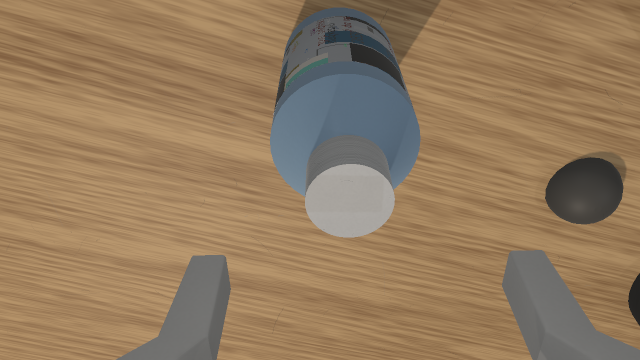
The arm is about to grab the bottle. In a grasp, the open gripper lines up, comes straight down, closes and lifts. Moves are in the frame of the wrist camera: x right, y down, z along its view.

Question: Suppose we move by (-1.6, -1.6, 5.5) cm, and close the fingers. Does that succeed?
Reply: No

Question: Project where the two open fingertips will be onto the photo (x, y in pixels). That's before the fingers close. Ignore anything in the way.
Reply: (211, 202) and (407, 198)

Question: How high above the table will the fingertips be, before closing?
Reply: 10.1 cm
